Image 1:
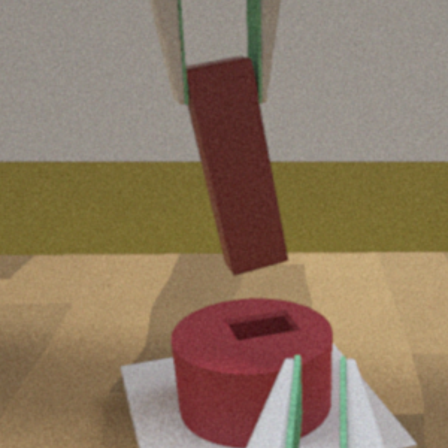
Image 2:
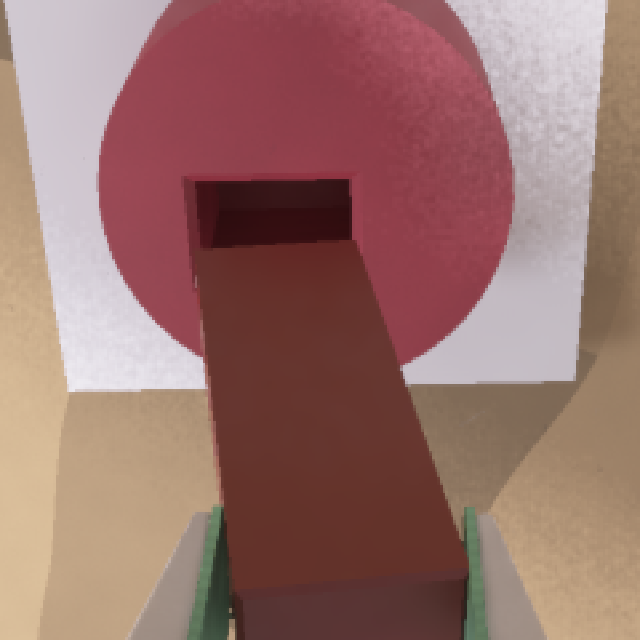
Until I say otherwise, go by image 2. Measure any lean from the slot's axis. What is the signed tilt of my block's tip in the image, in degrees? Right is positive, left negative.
-9°
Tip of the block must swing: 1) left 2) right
2
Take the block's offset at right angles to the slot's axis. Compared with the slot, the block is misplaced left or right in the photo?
Right
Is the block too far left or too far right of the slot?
right
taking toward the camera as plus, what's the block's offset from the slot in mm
+4.4 mm
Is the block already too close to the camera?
Yes
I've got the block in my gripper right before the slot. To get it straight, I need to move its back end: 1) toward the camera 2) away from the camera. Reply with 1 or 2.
1
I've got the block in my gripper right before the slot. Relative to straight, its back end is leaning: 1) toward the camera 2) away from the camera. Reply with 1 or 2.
2
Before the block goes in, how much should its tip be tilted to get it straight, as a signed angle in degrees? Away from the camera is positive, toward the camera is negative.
+2°
